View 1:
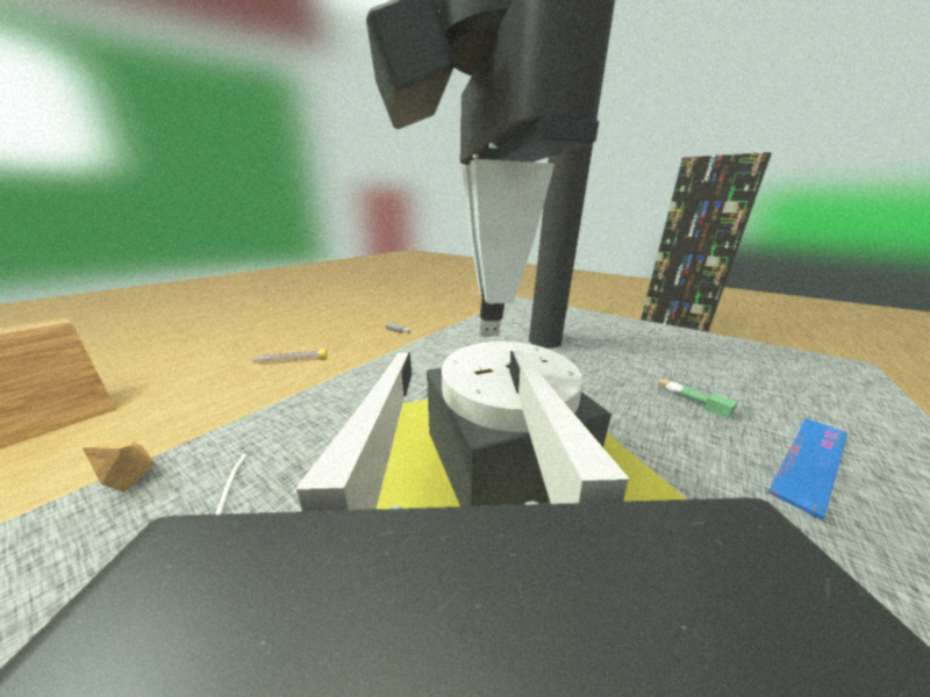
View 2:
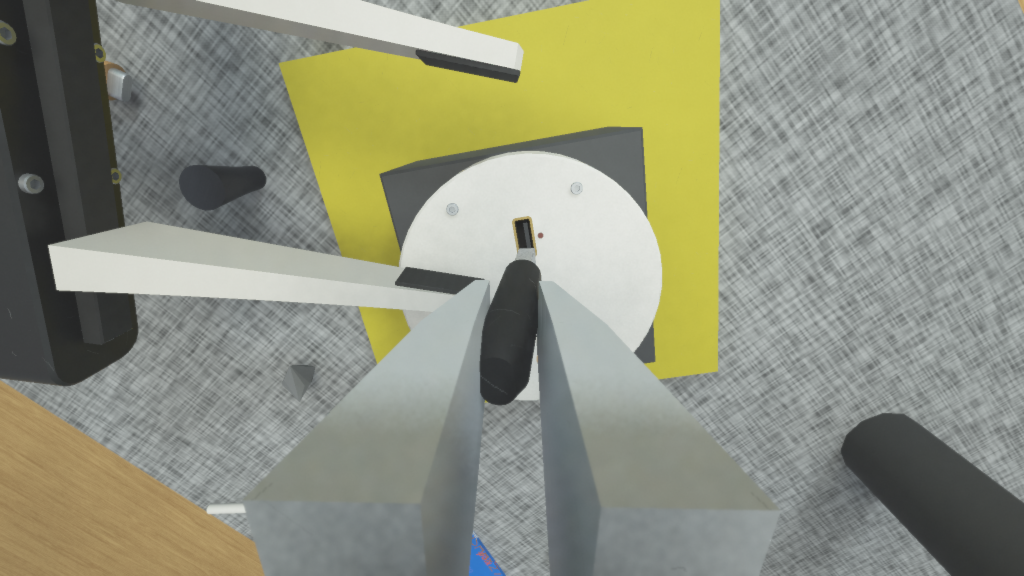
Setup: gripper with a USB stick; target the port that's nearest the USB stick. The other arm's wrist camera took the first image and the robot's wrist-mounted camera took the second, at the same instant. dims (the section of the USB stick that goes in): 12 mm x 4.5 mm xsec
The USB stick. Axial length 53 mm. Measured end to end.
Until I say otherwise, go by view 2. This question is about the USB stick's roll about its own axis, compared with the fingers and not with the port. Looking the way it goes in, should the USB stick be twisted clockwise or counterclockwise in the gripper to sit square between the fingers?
It should be twisted clockwise in the gripper.
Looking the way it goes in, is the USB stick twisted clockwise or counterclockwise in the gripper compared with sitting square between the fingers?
It's twisted counterclockwise in the gripper.
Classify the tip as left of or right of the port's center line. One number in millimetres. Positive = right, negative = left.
0.7
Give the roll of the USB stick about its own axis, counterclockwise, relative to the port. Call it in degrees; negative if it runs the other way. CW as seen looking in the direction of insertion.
-5.1
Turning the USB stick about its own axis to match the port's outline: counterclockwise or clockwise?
counterclockwise
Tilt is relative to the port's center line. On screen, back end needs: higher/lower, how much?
Higher, 2.5°
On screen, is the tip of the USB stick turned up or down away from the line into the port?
up
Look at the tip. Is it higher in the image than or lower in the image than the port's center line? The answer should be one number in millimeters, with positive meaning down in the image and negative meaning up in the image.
2.3
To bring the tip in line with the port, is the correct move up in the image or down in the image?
up
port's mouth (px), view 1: (483, 371)
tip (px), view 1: (488, 335)
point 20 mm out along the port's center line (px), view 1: (485, 343)
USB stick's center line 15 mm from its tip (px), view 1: (491, 313)
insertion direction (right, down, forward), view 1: [-0.02, 0.91, 0.41]
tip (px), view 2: (528, 268)
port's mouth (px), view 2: (524, 237)
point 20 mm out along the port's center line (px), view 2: (525, 255)
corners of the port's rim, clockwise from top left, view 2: (514, 220), (529, 218), (535, 254), (520, 256)
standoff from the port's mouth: 25.3 mm
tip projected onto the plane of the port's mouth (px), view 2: (526, 244)
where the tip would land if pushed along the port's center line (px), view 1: (486, 370)
